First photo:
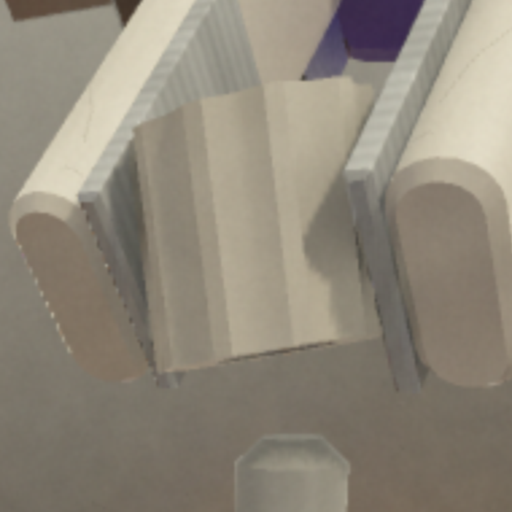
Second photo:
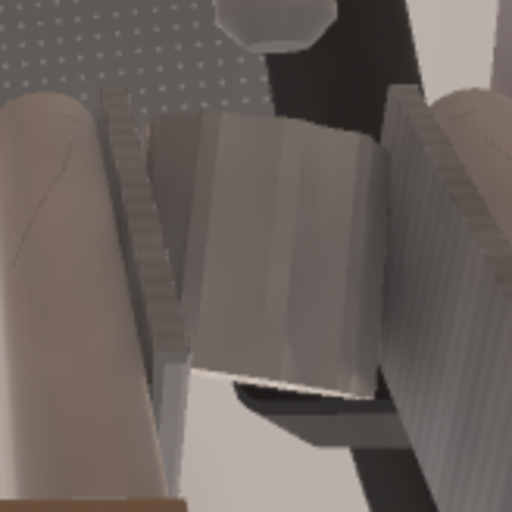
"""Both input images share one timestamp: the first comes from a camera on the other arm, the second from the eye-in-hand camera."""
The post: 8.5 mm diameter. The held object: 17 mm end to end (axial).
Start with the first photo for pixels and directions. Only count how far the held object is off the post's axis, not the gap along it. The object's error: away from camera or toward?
Toward the camera.

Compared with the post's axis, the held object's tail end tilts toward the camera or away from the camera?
away

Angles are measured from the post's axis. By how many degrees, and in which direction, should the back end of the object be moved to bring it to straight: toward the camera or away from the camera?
5°, toward the camera

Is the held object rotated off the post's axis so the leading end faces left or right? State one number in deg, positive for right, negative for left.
8

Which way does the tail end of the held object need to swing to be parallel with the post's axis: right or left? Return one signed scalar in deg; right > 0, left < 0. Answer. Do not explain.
8
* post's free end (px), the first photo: (292, 436)
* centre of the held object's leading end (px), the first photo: (274, 352)
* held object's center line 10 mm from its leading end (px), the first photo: (258, 213)
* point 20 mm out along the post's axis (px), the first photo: (301, 155)
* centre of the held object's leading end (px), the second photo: (266, 139)
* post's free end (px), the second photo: (277, 47)
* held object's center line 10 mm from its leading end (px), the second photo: (251, 280)
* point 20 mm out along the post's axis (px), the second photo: (296, 336)
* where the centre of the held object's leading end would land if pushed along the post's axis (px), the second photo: (261, 52)
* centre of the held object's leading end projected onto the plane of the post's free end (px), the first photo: (272, 439)

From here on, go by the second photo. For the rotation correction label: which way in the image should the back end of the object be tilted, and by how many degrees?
Right, 9°

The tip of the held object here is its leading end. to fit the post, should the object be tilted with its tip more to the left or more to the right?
left
